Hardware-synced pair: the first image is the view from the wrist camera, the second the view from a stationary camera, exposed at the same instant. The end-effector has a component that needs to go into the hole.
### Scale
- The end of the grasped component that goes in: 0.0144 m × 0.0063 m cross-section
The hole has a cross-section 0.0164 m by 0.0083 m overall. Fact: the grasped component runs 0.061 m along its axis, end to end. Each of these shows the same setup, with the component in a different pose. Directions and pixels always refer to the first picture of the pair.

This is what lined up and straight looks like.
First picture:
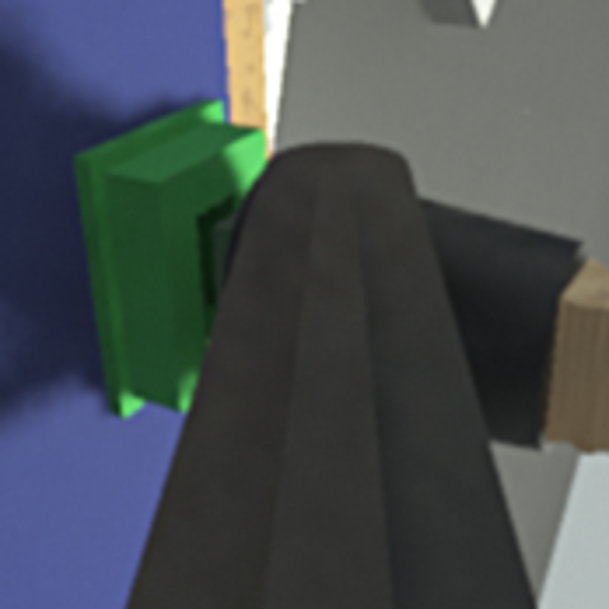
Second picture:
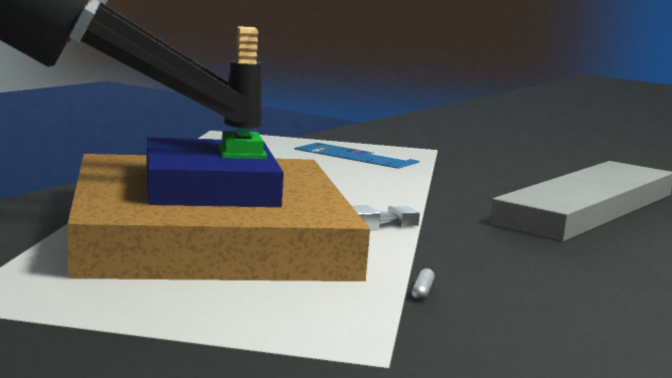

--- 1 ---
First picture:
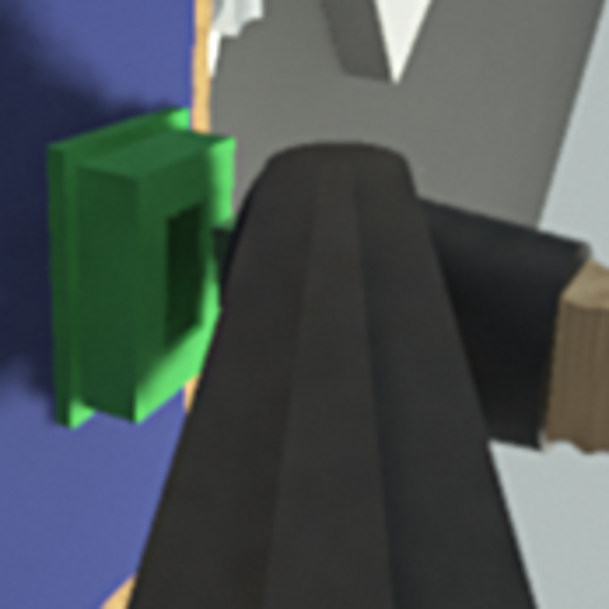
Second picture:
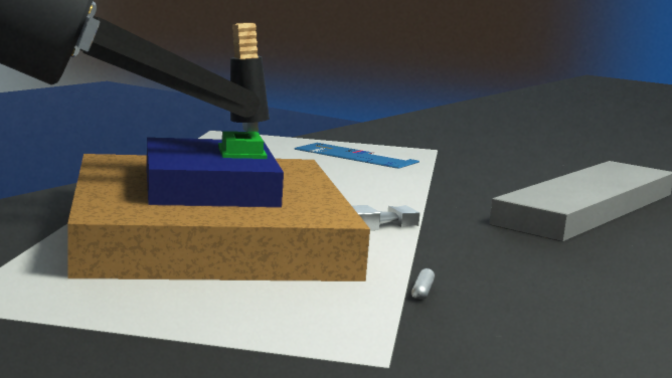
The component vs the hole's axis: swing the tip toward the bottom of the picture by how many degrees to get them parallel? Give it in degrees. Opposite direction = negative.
-0.2
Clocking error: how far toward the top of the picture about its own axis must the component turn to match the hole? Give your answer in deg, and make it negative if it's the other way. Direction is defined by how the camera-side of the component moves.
6.0
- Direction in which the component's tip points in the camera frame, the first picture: [-0.88, -0.21, 0.42]

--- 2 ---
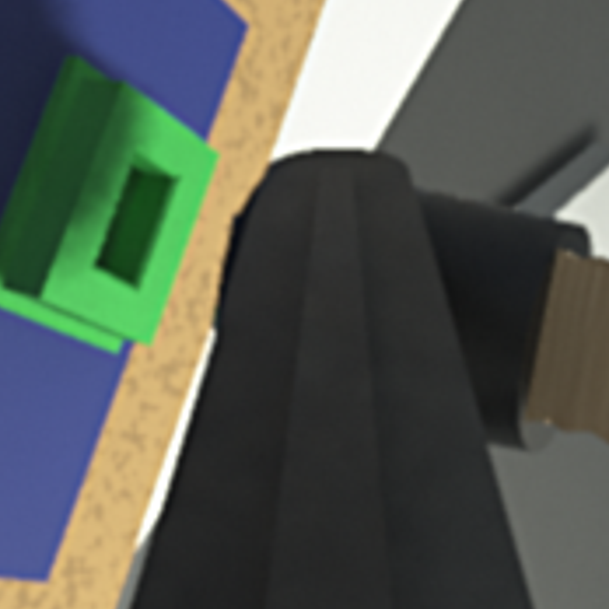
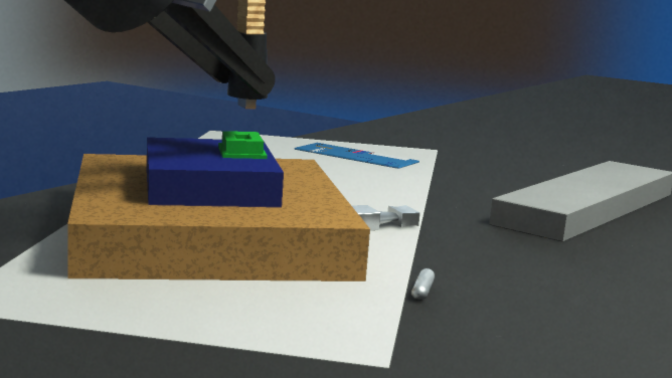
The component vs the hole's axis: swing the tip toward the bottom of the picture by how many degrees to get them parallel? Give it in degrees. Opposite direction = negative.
0.0
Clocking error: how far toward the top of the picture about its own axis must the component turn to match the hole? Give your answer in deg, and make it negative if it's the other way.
12.9
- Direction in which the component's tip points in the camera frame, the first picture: [-0.83, -0.18, 0.53]

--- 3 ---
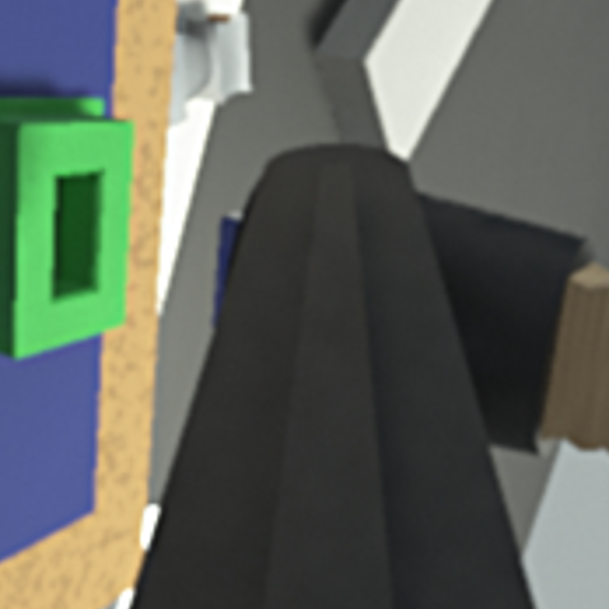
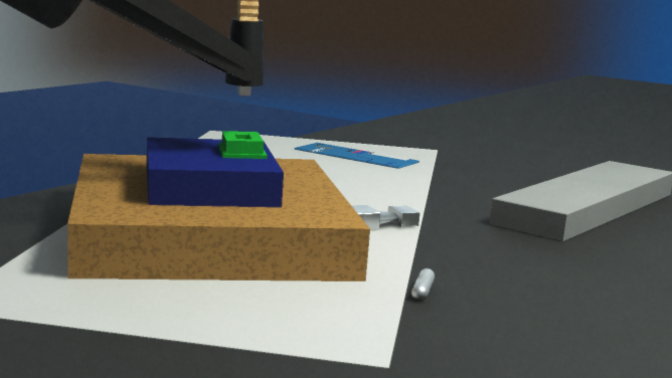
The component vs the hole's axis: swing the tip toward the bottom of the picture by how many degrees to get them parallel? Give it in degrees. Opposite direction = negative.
0.0
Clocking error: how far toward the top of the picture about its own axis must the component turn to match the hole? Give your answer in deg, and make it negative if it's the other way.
0.0
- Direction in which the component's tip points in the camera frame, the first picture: [-0.88, -0.22, 0.42]

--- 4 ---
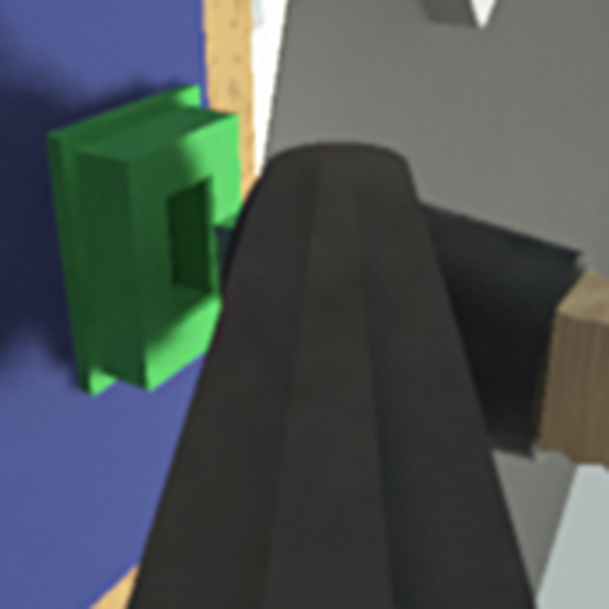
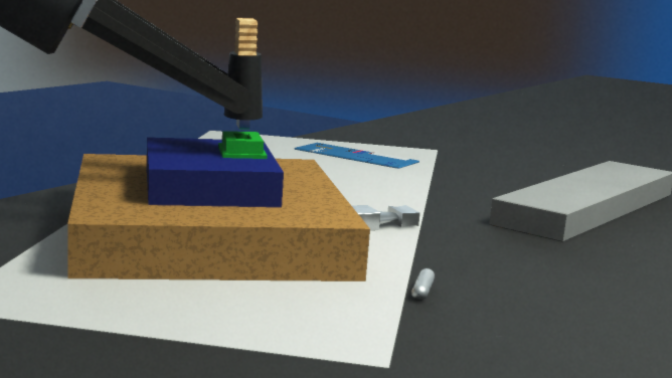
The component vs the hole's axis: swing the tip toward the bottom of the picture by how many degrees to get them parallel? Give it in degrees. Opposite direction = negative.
0.8
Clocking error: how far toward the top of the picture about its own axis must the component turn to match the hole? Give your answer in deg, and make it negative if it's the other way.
1.6
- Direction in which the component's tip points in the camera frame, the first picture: [-0.87, -0.25, 0.43]
